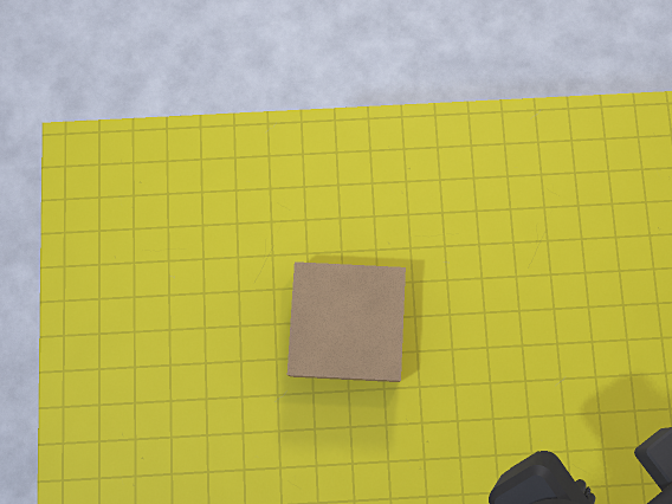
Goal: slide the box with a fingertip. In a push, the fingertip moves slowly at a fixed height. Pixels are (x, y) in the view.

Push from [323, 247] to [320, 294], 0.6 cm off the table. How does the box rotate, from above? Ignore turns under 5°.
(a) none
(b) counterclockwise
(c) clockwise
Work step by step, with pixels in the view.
In the view, it goes mostly down.
The center of mass is at [347, 322].
The push's line passes left of the center of mass.
Pushing down, left of the center of mass, turns it counterclockwise.
Answer: b
